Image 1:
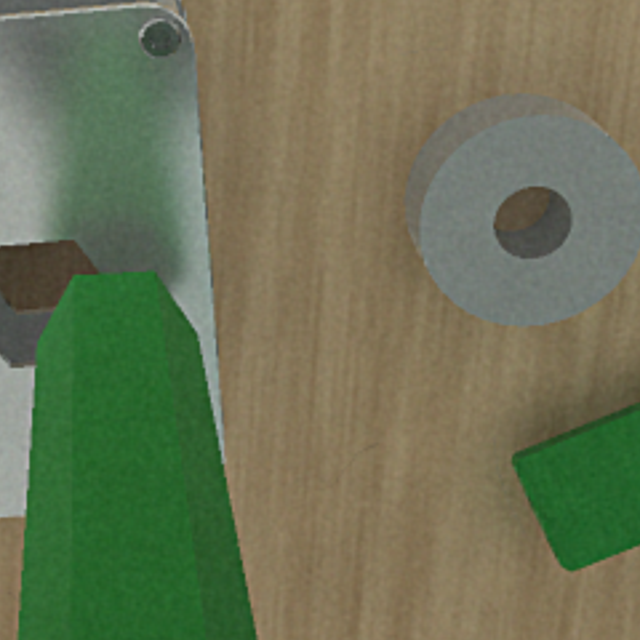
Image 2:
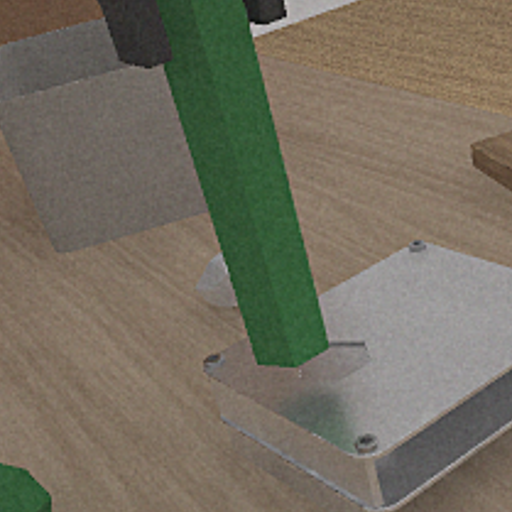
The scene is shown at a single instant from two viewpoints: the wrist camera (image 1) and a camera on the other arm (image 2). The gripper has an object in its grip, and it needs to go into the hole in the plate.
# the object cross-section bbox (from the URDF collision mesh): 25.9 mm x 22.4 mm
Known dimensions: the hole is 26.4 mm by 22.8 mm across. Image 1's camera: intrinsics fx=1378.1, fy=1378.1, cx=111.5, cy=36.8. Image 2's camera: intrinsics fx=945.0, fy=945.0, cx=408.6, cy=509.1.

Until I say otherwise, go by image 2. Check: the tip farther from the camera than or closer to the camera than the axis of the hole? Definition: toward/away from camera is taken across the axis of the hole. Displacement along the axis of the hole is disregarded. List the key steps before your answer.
Image 2: tip at (292, 348), hole at (333, 360)
Image 1: tip at (117, 335), hole at (41, 304)
Let g be the gap along the axis, d the offset away from image 2's camera, and s the offset to the right in image 2
s ≈ -11.4 mm
In image 2 it looks 6.8 mm out along the axis: 0.87 g + 0.49 d + 0.01 s = 6.8
In image 1 it looks 4.0 mm out along the axis: 0.45 g + 0.84 d - 0.3 s = 4.0
Solving: g = 10.8 mm, d = -5.1 mm
Answer: closer

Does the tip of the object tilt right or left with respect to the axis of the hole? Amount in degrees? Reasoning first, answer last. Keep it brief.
Tip at (292, 348)
50 mm back along its center line: (249, 194)
If it were straight, that would be at (246, 191)
The difference has a component of 2.1 px right
At about 3.66 px/mm, that's 2.1 / 3.66 = 0.6 mm
Its back end leans asin(0.6 / 50) = 1° that way, so its tip points left
Answer: left, 1 deg

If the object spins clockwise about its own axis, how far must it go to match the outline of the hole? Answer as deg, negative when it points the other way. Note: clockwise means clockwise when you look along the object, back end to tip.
-3

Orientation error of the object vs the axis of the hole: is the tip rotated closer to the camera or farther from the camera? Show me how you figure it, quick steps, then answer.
If it were straight, the object would be seen about 62° from end-on
It's seen about 59° from end-on
Its back end leans 62 - 59 = 3° closer to the camera, so its tip points farther from the camera
Answer: farther
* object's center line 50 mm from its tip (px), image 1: (128, 507)
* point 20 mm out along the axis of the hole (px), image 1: (37, 363)
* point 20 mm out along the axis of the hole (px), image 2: (318, 305)
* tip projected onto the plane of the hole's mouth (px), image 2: (301, 378)
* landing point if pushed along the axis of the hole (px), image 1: (116, 303)

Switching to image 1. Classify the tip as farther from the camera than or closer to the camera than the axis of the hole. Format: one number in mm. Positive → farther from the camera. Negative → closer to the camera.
-0.3
